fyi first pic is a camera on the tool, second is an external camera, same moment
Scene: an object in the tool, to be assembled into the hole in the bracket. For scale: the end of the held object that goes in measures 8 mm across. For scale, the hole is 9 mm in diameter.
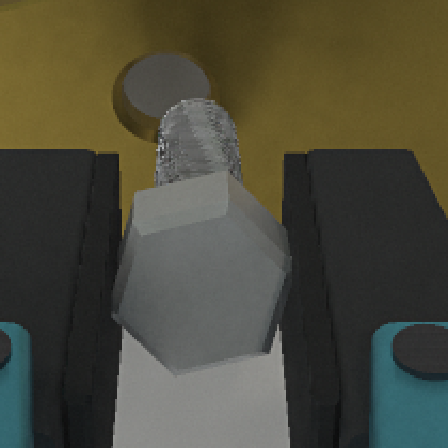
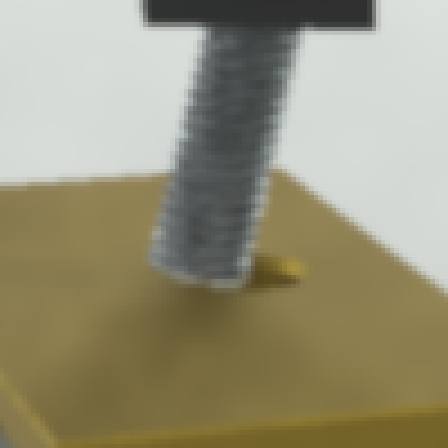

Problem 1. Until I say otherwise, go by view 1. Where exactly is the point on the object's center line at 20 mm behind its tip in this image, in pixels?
(199, 210)
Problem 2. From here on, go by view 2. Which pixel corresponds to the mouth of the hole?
(242, 272)
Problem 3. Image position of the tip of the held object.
(196, 272)
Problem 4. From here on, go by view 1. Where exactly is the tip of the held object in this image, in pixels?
(197, 134)
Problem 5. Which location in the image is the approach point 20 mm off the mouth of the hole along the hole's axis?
(159, 215)
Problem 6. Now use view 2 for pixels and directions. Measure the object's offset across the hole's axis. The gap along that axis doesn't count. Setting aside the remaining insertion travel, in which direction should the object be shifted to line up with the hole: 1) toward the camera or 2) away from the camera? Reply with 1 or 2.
2
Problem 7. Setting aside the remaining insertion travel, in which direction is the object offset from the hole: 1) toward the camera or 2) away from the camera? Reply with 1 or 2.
1
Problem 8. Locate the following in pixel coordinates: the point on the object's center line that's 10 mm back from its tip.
(225, 148)
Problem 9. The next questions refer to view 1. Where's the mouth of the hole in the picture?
(165, 98)
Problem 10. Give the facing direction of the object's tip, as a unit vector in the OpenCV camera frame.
[-0.01, -0.19, 0.98]
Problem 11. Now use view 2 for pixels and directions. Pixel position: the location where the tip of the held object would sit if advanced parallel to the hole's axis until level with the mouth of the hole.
(196, 284)
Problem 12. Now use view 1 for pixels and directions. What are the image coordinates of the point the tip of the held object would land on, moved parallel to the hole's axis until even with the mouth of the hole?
(197, 129)
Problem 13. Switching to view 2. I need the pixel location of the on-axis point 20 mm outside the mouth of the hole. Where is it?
(242, 20)
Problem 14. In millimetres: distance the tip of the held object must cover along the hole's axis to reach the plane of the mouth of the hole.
1.0 mm
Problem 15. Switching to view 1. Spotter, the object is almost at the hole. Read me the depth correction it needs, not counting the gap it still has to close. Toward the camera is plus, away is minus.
+3.5 mm
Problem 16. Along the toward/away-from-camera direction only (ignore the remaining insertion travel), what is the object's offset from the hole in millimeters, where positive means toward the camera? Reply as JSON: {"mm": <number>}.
{"mm": -3.5}
